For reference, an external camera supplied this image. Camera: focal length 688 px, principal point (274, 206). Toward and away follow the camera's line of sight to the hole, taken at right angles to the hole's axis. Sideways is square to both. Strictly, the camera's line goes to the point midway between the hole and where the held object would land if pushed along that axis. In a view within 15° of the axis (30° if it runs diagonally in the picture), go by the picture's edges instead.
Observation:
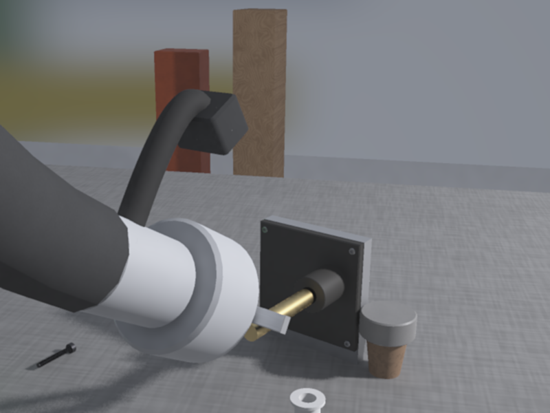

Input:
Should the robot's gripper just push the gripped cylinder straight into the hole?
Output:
Yes. It's lined up and straight, so push it straight in.
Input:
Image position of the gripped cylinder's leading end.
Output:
(305, 297)
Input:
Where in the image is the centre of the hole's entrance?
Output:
(308, 295)
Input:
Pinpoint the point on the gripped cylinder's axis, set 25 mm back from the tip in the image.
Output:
(285, 310)
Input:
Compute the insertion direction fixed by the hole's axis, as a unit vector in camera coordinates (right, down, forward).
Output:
[0.57, -0.23, 0.78]
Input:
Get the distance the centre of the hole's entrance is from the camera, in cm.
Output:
47.5 cm
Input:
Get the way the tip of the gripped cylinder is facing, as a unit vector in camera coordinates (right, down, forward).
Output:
[0.57, -0.23, 0.78]
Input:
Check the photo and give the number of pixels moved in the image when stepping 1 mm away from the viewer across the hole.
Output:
1.1
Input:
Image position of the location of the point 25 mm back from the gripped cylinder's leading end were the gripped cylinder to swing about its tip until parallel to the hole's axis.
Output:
(285, 310)
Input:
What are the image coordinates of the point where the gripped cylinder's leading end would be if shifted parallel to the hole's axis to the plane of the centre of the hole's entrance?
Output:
(308, 295)
